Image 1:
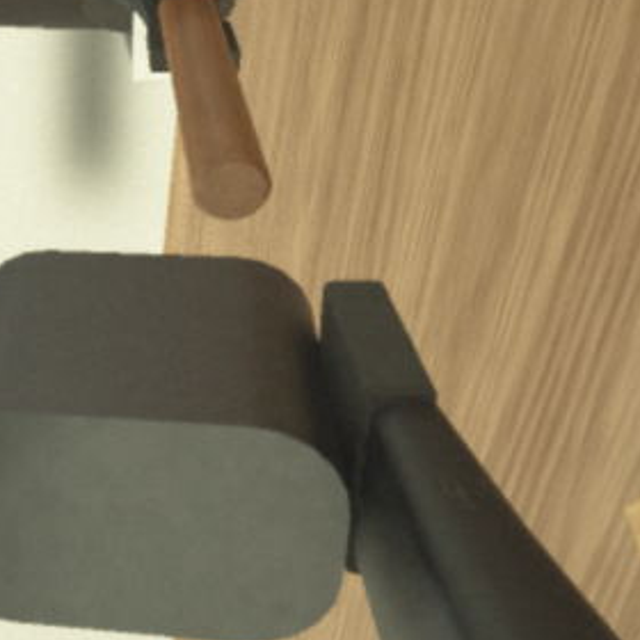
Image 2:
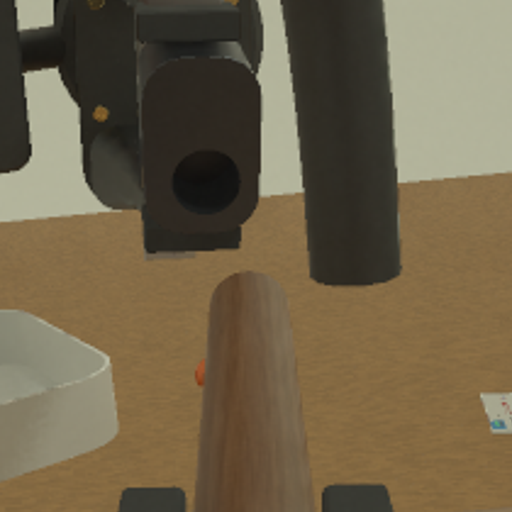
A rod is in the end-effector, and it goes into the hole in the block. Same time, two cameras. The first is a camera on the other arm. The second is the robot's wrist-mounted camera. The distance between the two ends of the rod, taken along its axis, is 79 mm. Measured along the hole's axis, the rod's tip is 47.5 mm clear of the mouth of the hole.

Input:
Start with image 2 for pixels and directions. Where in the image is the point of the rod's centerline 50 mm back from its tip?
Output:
(253, 461)

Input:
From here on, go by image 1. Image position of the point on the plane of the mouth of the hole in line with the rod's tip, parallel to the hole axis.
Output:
(242, 377)

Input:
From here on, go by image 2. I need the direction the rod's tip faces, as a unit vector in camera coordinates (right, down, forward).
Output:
[0.04, -0.34, 0.94]

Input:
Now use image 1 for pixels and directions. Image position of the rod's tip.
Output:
(232, 191)

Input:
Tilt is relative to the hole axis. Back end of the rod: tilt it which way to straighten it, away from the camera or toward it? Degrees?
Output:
Away from the camera, 7°

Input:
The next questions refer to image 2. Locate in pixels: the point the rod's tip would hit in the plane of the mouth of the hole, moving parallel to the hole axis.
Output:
(219, 200)

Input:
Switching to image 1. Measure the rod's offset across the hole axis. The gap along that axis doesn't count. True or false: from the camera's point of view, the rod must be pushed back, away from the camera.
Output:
False

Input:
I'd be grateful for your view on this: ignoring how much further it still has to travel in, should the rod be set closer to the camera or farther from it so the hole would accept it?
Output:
closer

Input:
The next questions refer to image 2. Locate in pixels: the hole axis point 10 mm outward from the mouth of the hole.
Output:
(211, 200)

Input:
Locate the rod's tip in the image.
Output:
(249, 306)

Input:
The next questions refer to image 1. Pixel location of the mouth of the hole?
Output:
(207, 355)

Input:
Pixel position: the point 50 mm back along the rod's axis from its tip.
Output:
(199, 59)

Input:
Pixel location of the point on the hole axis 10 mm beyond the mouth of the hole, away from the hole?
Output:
(207, 305)

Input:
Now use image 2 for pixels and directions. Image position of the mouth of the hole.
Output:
(206, 182)

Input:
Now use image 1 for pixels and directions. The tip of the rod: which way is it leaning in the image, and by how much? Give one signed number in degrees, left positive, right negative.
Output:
-6°

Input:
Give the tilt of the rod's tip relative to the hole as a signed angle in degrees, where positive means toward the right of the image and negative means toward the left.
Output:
+6°

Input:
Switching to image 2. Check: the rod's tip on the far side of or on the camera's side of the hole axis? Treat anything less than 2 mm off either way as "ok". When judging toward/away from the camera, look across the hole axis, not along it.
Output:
far side

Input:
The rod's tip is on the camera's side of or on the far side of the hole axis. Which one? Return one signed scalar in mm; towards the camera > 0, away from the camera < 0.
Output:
-4.5
